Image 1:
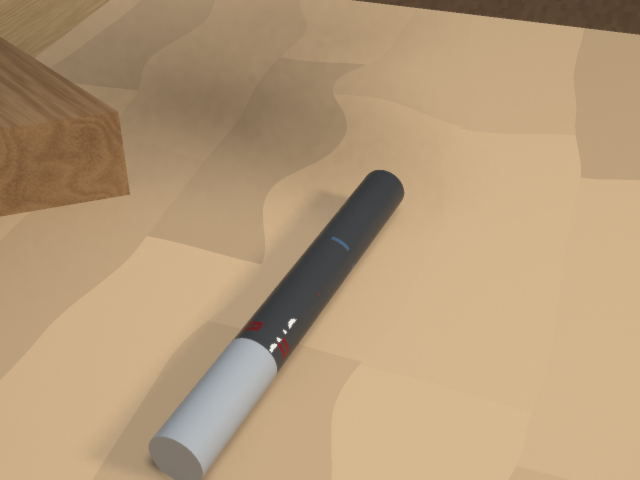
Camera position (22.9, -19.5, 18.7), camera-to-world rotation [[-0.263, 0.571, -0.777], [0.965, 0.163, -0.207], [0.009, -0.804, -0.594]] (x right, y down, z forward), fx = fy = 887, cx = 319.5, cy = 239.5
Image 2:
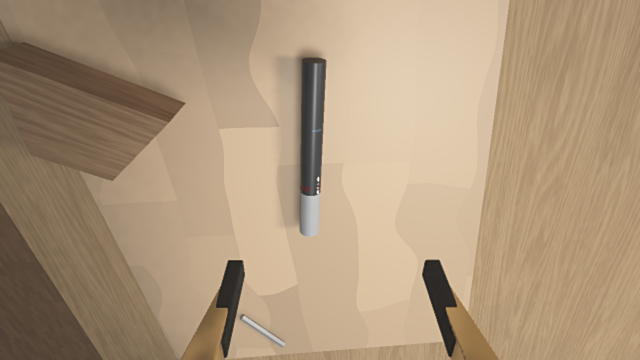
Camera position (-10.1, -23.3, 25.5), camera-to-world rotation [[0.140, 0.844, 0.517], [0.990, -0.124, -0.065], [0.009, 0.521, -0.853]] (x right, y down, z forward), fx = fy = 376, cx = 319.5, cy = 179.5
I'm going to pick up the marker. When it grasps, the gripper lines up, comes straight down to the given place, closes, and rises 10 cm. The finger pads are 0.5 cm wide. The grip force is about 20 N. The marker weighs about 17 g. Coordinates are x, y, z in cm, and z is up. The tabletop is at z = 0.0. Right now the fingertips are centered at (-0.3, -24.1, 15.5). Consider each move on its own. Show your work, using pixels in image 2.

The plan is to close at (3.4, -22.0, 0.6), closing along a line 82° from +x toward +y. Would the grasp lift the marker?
Open fingertips: (315, 156) and (402, 156)
Their height above the table: 0.6 cm
Way in: a finger hits the marker at (311, 166).
Answer: No.

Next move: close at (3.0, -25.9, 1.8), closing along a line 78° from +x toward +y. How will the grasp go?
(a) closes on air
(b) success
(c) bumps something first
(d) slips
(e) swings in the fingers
Open fingertips: (262, 163) and (352, 168)
Their height above the table: 1.8 cm
Way in: clear.
Between the pads: nothing. They close 0.2 cm short of it.
Answer: a

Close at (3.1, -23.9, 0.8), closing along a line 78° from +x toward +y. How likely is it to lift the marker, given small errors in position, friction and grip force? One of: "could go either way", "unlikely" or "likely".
Open fingertips: (290, 154) and (377, 159)
Their height above the table: 0.8 cm
Way in: clear.
The fingers overlap it by 0.8 cm from their tips.
Width at the pads: 1.6 cm
Once gripped, the pads press on it head-on.
Weight: about 17 g
Center of mass: (311, 156), 0.1 cm horizontally from the middle of where it's gripped
The pads can hold that.
Answer: likely

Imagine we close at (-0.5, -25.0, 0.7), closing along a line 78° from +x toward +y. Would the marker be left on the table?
Open fingertips: (265, 111) and (358, 116)
Their height above the table: 0.7 cm
Way in: clear.
The fingers overlap it by 0.9 cm from their tips.
Width at the pads: 1.5 cm
Once gripped, the pads press on it head-on.
Weight: about 17 g
Center of mass: (311, 156), 3.3 cm horizontally from the middle of where it's gripped
The pads can hold that.
Answer: No

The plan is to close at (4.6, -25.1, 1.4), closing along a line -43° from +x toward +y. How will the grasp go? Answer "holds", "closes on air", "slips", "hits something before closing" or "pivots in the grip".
Open fingertips: (296, 209) and (346, 149)
Their height above the table: 1.4 cm
Way in: clear.
The fingers overlap it by 0.2 cm from their tips.
They meet a corner or a slope.
That's too steep for friction to hold.
Answer: slips

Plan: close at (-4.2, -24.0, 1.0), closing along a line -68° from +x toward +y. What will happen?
Open fingertips: (276, 84) and (364, 32)
Their height above the table: 1.0 cm
Way in: clear.
The fingers overlap it by 0.6 cm from their tips.
They meet a corner or a slope.
That's too steep for friction to hold.
Answer: It slips out as the fingers close.
